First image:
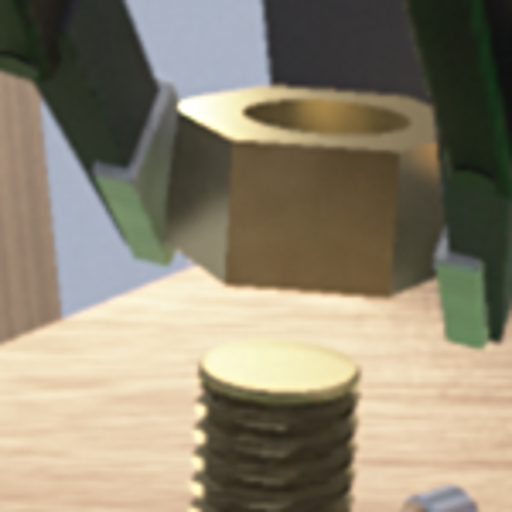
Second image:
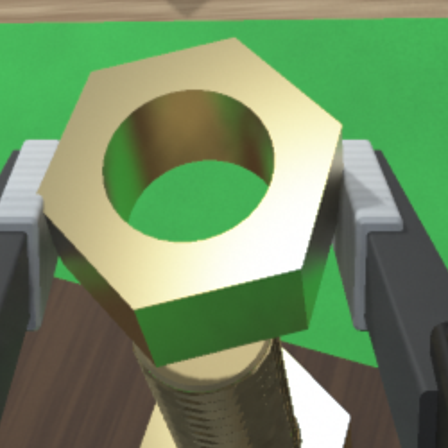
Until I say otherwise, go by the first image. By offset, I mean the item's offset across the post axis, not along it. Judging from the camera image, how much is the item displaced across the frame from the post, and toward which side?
3.7 mm toward the right
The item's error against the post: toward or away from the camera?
Away
